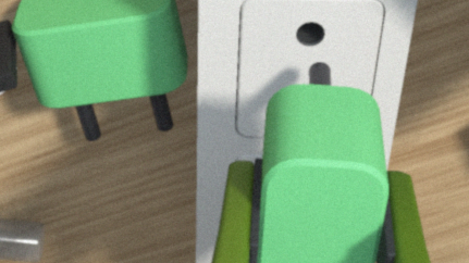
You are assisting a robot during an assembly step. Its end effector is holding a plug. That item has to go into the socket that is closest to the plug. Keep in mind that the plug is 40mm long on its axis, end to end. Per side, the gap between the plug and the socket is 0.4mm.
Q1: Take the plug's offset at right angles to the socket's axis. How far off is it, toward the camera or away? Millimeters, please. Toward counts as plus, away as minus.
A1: -4.1 mm

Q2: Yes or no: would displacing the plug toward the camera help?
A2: Yes

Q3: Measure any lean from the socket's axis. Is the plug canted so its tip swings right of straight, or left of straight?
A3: Right

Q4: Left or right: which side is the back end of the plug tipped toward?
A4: Left

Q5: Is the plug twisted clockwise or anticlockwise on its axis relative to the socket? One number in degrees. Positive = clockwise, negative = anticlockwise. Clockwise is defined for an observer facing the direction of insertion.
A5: 0

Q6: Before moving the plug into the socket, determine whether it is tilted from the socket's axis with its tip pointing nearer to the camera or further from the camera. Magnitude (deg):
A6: 1 degree further

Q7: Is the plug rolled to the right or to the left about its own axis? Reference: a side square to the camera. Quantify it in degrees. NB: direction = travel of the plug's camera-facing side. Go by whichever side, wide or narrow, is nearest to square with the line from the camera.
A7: 6 degrees right

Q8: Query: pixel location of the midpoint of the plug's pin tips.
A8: (315, 107)

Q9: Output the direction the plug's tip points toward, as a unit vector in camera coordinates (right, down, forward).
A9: [0.07, -0.61, 0.79]

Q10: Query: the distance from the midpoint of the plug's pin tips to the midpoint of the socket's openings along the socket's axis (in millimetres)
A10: 7.0

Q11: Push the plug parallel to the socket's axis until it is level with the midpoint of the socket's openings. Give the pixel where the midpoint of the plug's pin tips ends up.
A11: (312, 87)

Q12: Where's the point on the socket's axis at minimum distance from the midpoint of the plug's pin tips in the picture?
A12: (309, 92)
